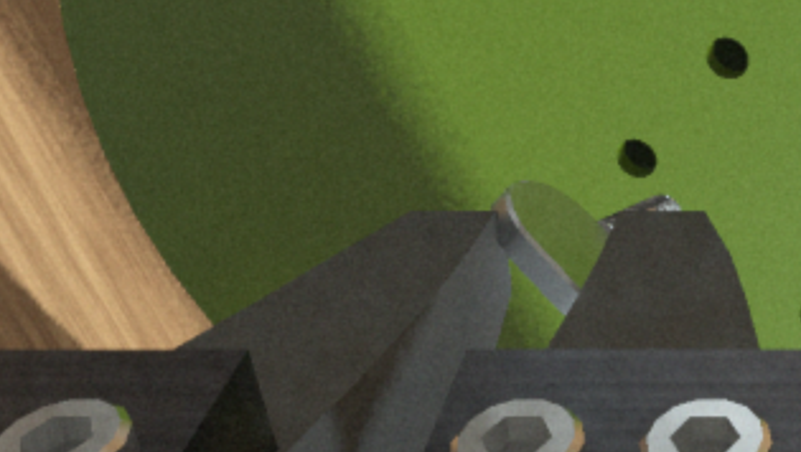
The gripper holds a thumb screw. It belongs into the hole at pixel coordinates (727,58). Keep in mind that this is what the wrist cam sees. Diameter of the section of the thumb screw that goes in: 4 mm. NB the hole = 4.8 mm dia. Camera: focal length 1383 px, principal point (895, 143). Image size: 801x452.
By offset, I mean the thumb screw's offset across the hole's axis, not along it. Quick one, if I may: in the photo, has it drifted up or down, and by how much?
Down, 7 mm
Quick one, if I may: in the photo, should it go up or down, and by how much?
Up, 7 mm
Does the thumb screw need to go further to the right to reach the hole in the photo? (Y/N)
N
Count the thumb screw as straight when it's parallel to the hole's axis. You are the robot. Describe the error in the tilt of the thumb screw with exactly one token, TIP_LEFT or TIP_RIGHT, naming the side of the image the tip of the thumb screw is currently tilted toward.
TIP_RIGHT
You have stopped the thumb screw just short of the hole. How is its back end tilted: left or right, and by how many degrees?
Left, 2°
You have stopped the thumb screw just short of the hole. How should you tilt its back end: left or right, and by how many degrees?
Right, 2°
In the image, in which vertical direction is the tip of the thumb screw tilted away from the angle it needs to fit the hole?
Down
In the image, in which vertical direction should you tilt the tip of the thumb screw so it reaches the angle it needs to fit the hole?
Up
